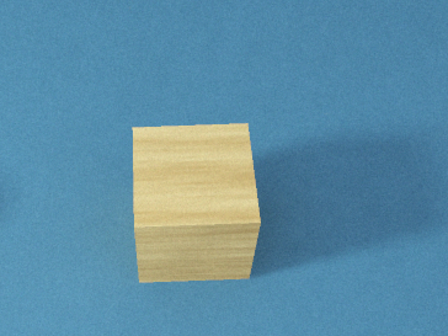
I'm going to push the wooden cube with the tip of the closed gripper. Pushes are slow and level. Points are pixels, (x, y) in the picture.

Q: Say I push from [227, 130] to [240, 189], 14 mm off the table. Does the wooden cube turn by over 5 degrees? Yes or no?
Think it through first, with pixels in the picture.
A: In the picture, it goes mostly down.
The center of mass is at [192, 204]. Projected to the push's height, it's at [191, 218].
The push's line passes right of the center of mass.
Pushing down, right of the center of mass, turns it clockwise.
Answer: Yes
